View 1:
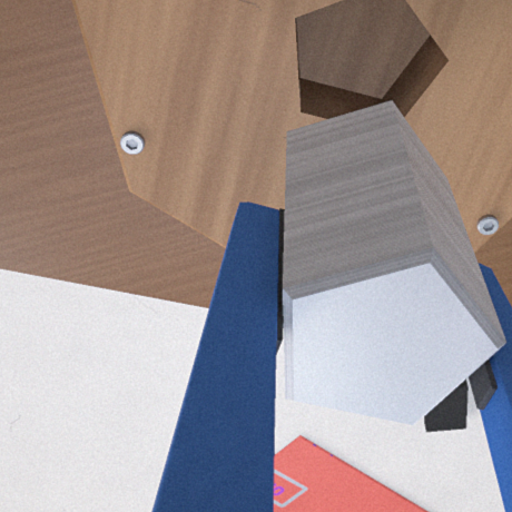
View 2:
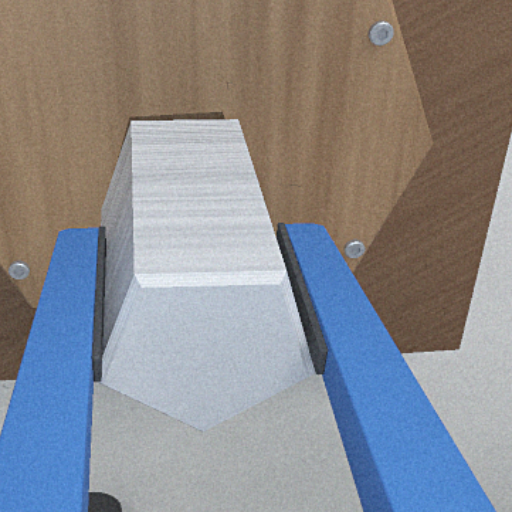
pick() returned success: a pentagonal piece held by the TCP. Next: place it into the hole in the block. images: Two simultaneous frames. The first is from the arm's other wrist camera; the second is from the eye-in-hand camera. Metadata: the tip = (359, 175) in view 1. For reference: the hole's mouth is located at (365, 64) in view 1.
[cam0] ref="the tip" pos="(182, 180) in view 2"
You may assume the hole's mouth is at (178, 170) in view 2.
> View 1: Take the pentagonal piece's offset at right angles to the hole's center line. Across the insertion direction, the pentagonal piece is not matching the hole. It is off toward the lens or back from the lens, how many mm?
Back from the lens, 10.9 mm.
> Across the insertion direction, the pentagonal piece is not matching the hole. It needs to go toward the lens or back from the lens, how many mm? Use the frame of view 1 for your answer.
Toward the lens, 10.9 mm.
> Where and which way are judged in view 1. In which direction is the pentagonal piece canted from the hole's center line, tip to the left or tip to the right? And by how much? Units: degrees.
0°
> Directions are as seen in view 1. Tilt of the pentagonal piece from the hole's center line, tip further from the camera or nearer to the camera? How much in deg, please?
0°
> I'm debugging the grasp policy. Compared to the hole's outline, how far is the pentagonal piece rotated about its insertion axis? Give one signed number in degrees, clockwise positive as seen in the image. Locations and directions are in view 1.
3°
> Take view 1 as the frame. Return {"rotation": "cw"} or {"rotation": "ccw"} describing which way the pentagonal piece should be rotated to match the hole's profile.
{"rotation": "ccw"}
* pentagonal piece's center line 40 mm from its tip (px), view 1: (380, 320)
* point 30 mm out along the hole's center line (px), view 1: (380, 127)
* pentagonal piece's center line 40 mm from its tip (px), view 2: (203, 325)
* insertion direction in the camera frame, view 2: [-0.06, -0.53, 0.85]
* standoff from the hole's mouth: 25.4 mm
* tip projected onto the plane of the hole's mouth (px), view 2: (174, 121)
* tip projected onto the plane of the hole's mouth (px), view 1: (350, 117)
